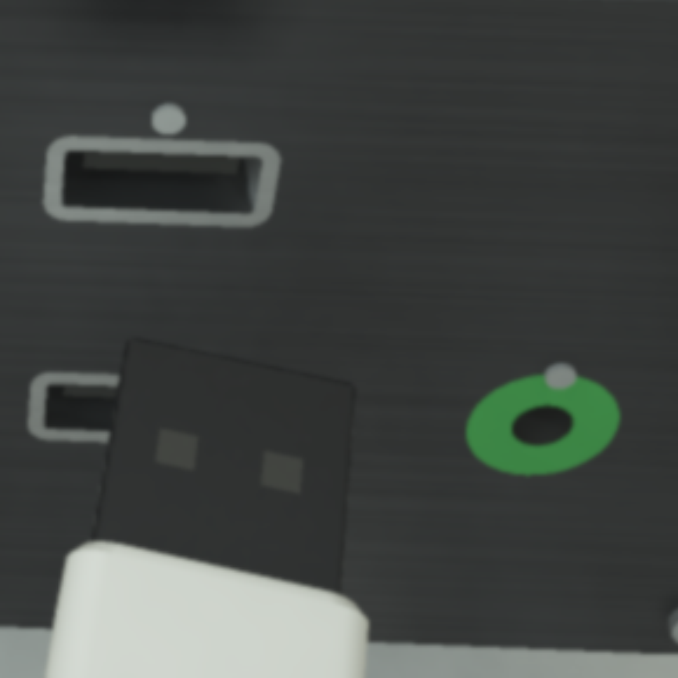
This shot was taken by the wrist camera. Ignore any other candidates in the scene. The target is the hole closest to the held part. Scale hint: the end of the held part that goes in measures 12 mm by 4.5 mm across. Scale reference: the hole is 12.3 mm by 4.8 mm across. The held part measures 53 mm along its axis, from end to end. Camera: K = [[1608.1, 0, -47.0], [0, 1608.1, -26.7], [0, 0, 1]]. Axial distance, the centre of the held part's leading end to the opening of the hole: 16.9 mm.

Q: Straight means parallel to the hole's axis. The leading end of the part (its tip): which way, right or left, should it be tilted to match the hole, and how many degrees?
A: Left, 14°

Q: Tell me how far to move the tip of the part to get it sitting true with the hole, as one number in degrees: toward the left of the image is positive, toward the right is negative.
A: 14°

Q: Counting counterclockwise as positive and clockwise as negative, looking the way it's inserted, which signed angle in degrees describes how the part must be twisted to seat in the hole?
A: 2°

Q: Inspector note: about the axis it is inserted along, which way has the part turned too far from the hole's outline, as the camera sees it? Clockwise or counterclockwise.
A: clockwise

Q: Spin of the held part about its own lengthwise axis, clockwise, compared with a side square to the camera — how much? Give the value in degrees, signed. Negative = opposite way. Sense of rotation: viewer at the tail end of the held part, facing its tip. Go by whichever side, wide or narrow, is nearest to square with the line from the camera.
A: 6

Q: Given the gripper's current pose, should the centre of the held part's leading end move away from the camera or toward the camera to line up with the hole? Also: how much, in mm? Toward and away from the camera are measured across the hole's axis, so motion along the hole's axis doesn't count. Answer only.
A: away, 0.7 mm

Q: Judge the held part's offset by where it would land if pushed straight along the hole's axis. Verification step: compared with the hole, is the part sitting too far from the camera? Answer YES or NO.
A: NO

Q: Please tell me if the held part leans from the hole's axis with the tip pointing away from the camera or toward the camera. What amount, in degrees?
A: toward, 15 deg

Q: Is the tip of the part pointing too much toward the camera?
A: Yes

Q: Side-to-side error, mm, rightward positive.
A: 2.8 mm

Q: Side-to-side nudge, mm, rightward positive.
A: -2.8 mm
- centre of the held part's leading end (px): (234, 376)
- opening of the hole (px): (160, 181)
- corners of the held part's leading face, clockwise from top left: (127, 333), (357, 381), (339, 417), (119, 370)
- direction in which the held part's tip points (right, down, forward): [0.22, -0.76, 0.61]
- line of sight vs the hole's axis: 41 deg
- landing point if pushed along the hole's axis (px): (204, 167)
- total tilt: 20 deg
